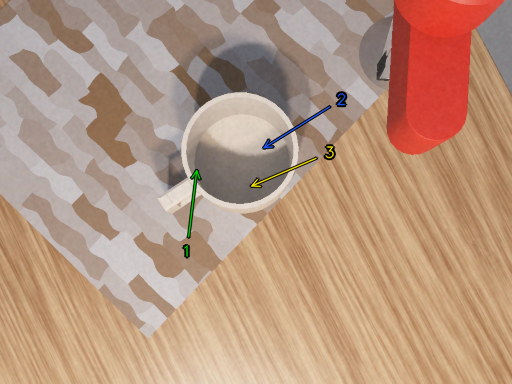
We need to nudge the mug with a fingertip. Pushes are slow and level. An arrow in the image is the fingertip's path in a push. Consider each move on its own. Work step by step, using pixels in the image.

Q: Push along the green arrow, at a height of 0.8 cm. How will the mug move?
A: Center of mass: (235, 161)
Path: (188, 237) to (196, 170)
Looking along the push, its line passes 3.1 cm left of the center of mass.
Pushing on the left turns it clockwise.
Answer: It slides, and turns clockwise by about 35° (seen from above).

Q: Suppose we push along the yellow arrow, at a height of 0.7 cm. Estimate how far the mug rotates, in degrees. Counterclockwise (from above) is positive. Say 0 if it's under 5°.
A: Center of mass: (235, 161)
Path: (316, 158) to (251, 185)
Looking along the push, its line passes 2.1 cm left of the center of mass.
Pushing on the left turns it clockwise.
Answer: -17
